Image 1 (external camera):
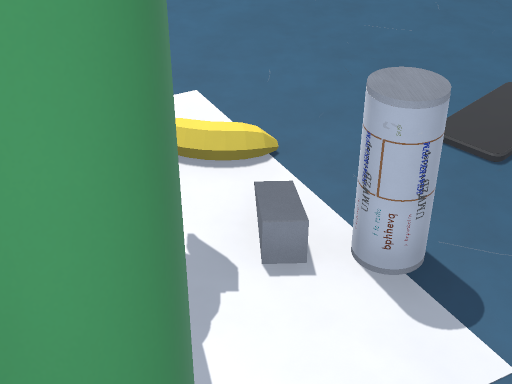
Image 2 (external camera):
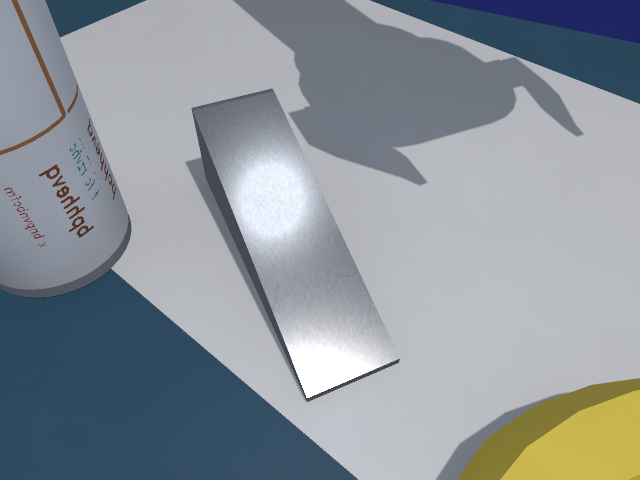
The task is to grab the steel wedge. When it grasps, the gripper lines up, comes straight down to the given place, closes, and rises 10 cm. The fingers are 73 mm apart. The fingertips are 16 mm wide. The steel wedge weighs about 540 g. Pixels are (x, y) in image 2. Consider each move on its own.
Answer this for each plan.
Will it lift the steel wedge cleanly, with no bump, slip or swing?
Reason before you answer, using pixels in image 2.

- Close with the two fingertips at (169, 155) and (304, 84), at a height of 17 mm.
Way in: clear.
The fingers overlap it by 19 mm from their tips.
They only catch its edge, so the first finger pushes it aside.
Answer: No

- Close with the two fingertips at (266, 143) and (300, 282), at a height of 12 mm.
Way in: a finger hits the steel wedge at (241, 96).
Answer: No
